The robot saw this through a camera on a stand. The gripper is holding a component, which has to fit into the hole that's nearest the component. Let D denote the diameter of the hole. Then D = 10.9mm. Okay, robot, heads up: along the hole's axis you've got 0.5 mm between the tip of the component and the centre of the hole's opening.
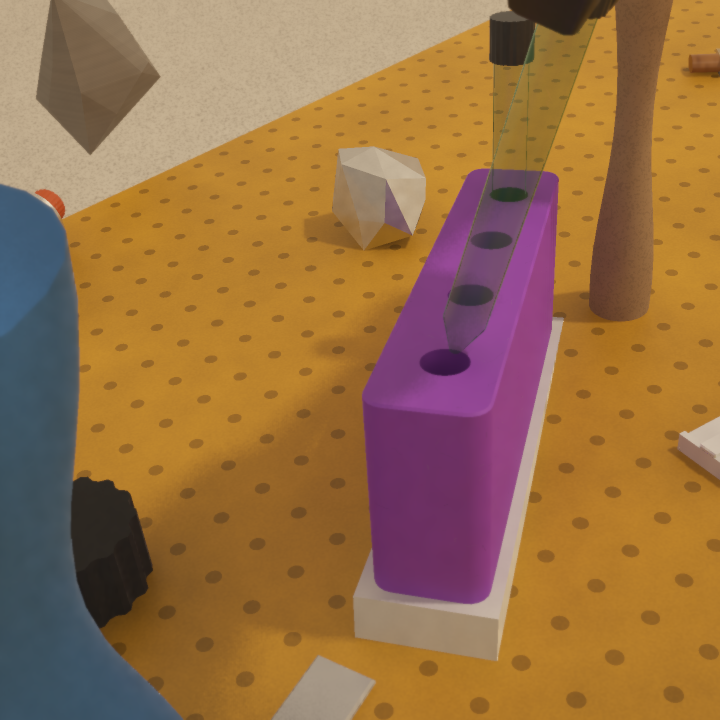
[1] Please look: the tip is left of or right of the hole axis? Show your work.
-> Tip at (454, 350), hole at (445, 362)
Gap along the axis ≈ 0.5 mm
Pushed straight in, it lands at (454, 352)
Its miss has a component of 9.8 px right
Scale that way ≈ 4.69 px/mm
Offset = 9.8 / 4.69 = 2.1 mm
Answer: right
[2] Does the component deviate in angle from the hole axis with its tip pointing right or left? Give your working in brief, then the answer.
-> Tip at (454, 350)
50 mm back along its center line: (523, 149)
If it were straight, that would be at (452, 125)
The difference has a component of 69.7 px right
At about 5.38 px/mm, that's 69.7 / 5.38 = 13.0 mm
Its tail end leans asin(13.0 / 50) = 15° that way, so its tip points left
Answer: left
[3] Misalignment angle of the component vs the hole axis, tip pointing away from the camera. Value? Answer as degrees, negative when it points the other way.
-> +9
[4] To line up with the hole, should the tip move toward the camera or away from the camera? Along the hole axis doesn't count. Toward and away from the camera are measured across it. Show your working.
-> Tip at (454, 350), hole at (445, 362)
Gap along the axis ≈ 0.5 mm
Pushed straight in, it lands at (454, 352)
Its miss has a component of 9.4 px away from the camera
Scale that way ≈ 2.45 px/mm
Offset = 9.4 / 2.45 = 3.8 mm
Answer: toward
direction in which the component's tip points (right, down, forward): [-0.19, 0.74, 0.65]
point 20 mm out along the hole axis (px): (443, 278)
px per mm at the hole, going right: 4.7
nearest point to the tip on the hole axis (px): (445, 360)
